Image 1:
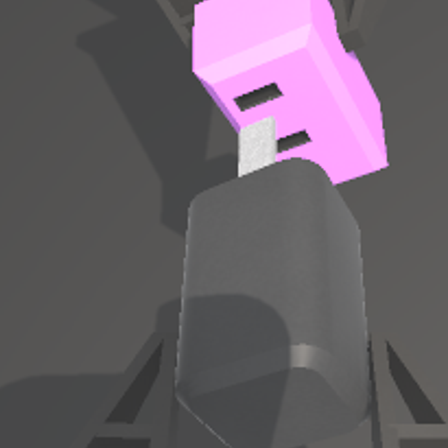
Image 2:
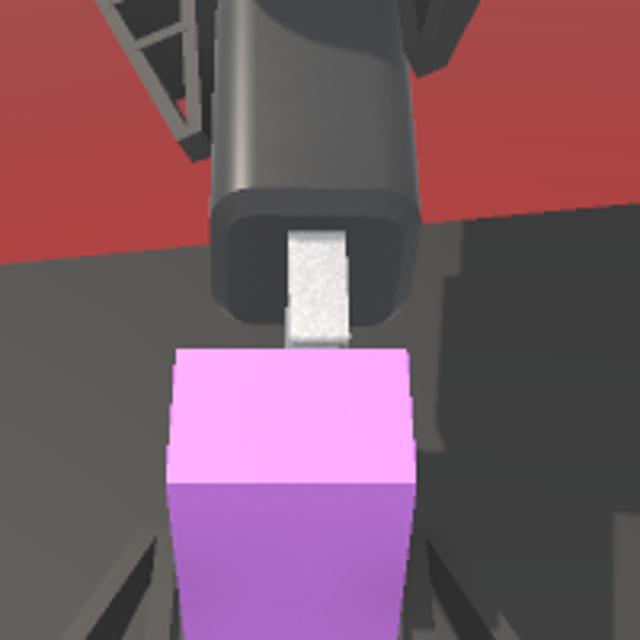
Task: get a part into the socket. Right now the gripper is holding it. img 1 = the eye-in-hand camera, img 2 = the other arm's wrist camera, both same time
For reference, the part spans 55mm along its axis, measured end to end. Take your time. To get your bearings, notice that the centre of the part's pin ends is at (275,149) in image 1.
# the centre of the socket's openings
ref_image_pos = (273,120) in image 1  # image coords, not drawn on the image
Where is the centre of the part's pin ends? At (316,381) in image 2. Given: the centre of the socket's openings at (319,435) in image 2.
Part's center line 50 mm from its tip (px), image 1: (275,383)
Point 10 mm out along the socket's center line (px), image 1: (275,162)
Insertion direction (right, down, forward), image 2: [0.00, 0.80, -0.60]
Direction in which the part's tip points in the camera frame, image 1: [0.00, -0.82, 0.57]
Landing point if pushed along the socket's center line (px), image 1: (273,118)
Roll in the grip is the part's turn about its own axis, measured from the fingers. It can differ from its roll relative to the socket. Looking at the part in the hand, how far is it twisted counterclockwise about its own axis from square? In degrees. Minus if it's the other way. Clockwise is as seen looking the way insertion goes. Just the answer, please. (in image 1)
27
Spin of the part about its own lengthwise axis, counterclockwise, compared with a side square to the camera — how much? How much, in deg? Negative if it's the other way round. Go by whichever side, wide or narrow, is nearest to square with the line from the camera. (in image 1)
27
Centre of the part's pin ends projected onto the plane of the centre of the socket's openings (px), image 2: (317,432)
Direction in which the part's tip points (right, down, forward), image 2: [0.01, 0.86, -0.50]
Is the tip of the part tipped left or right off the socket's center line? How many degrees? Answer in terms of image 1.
Right, 2°
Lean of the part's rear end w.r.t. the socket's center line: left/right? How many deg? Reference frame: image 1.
Left, 2°
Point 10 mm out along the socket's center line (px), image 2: (318,367)
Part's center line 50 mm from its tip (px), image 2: (308,73)
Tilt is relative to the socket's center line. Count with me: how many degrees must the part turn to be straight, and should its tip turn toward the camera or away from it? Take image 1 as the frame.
6 degrees, toward the camera.
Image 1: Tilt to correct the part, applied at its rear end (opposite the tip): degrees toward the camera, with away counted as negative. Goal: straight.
-6°
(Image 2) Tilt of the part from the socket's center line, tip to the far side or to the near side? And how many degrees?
Far side, 7°
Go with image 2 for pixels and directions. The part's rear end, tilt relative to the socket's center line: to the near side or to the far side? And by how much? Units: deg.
Near side, 7°
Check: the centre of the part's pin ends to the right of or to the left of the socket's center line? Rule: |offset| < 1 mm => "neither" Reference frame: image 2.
neither
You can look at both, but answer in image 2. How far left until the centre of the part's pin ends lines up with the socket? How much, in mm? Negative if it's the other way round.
-0.2
